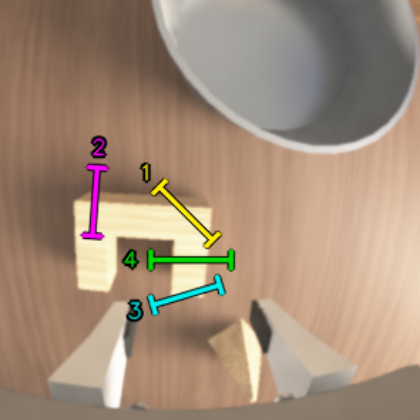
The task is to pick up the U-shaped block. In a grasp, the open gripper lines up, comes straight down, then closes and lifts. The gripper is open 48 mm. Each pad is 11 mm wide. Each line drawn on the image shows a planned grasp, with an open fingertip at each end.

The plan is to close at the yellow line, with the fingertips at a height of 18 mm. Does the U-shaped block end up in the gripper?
No
